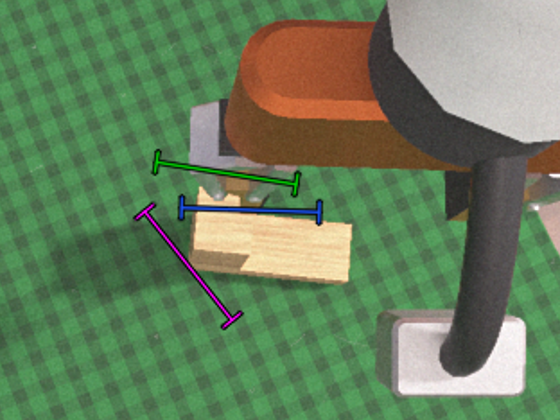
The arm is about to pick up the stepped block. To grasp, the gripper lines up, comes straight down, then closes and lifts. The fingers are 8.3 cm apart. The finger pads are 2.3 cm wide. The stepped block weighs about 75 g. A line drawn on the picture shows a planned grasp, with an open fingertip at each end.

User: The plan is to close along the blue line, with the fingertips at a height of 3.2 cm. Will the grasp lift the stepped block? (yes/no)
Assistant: yes
